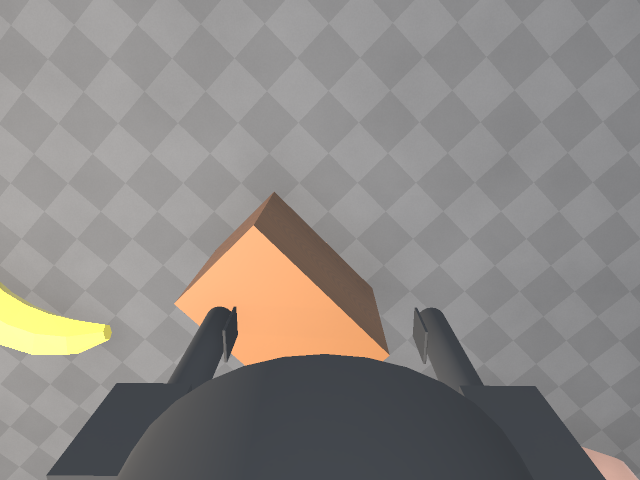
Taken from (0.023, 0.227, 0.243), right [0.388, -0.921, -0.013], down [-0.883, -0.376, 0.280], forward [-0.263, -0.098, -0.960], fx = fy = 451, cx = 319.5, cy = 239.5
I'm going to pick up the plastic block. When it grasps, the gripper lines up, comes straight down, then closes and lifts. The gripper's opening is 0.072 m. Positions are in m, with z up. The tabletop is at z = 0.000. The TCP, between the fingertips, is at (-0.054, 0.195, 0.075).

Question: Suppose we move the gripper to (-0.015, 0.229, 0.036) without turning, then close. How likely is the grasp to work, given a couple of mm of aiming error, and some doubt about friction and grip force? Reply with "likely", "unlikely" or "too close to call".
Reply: unlikely

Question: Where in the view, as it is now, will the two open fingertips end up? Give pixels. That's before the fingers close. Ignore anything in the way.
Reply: (211, 184) and (367, 184)

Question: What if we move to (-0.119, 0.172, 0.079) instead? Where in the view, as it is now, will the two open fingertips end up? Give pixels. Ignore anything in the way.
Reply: (234, 464) and (395, 465)

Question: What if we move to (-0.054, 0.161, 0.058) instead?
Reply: (314, 329) and (473, 330)

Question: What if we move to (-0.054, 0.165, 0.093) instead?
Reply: (301, 369) and (492, 371)

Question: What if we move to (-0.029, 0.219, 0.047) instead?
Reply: (217, 225) and (377, 226)
